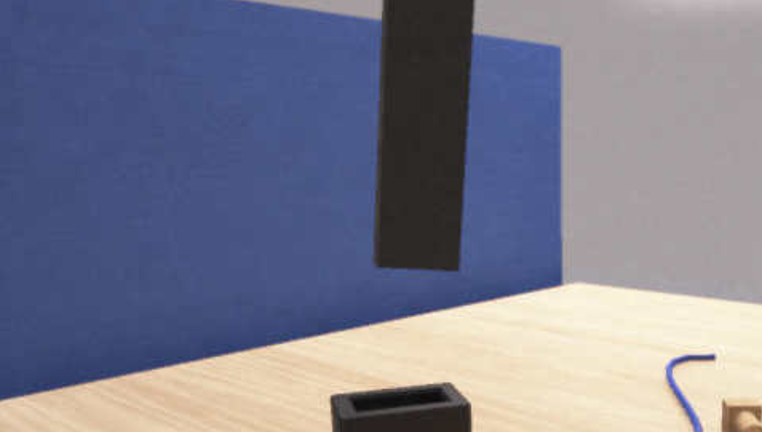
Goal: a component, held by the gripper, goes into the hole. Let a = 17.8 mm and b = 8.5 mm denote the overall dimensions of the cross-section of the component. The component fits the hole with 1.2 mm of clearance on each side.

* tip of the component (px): [415, 267]
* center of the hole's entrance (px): [399, 399]
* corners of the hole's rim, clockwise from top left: [350, 397], [437, 387], [448, 400], [357, 411]
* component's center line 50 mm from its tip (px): [427, 28]
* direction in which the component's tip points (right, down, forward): [-0.08, 0.98, 0.20]

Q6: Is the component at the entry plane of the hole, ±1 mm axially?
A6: no
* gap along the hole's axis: 29.4 mm
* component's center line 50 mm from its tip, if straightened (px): [404, 26]
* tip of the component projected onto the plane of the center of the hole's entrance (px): [421, 394]

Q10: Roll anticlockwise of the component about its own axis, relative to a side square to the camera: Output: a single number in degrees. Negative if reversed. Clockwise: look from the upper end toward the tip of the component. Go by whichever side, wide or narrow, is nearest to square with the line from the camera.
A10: +9

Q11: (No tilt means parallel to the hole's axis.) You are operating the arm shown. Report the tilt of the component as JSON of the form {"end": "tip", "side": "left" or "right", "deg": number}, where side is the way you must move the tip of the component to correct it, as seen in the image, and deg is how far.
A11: {"end": "tip", "side": "right", "deg": 5}

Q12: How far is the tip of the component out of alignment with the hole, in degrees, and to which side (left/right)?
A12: 5 degrees, left

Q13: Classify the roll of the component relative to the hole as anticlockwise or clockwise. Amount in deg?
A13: clockwise, 3°

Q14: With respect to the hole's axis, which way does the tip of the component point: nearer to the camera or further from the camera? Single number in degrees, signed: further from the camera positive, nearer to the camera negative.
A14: -1
